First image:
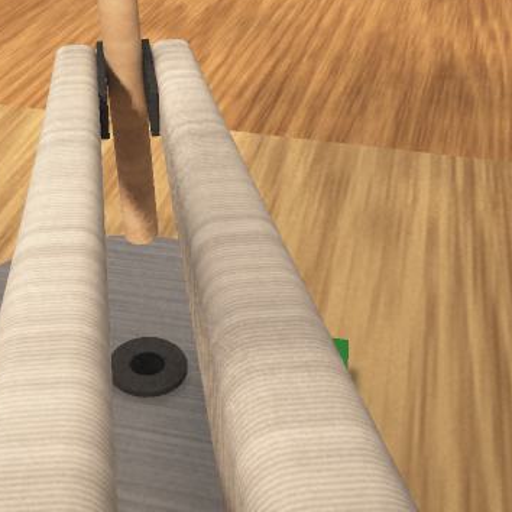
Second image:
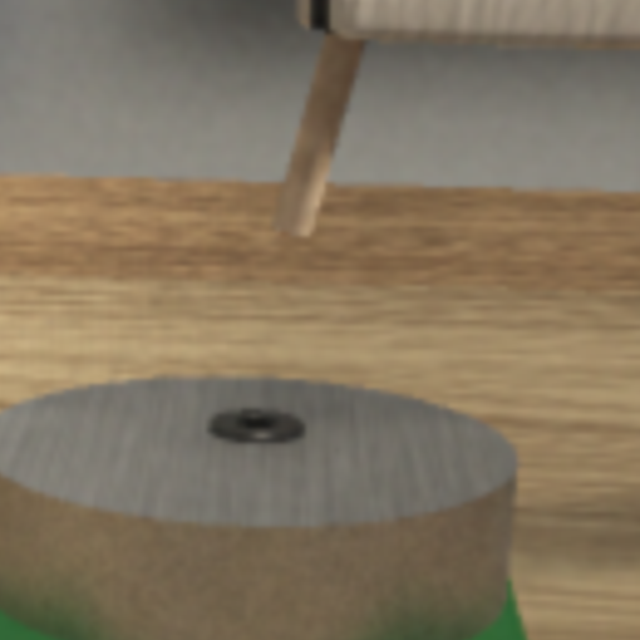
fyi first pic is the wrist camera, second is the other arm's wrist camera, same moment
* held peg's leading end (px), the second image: (290, 232)

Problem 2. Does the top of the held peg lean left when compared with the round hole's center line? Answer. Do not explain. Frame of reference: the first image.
yes
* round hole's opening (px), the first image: (147, 361)
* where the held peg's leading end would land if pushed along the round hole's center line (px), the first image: (147, 375)
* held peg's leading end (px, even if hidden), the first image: (141, 233)
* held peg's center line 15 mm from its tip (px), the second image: (317, 138)

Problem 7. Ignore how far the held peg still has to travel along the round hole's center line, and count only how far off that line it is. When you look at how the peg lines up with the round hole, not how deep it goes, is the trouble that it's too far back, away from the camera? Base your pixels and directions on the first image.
No
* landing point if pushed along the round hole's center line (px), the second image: (280, 420)
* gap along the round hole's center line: 31 mm
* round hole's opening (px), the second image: (256, 421)
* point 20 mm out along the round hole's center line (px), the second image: (262, 300)

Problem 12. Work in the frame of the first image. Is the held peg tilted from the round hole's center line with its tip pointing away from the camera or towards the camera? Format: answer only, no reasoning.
away

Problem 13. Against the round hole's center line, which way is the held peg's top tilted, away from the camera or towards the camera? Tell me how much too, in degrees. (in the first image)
12° towards
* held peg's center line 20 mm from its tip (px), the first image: (132, 147)
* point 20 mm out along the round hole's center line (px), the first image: (143, 272)
